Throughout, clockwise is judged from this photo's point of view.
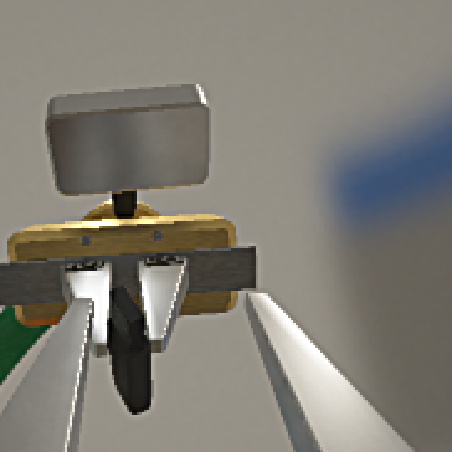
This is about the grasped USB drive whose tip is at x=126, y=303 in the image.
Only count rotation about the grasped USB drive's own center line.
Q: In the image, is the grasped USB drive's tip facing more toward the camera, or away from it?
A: toward
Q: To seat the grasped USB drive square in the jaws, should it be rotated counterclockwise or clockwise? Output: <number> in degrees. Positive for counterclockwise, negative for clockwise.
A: -23
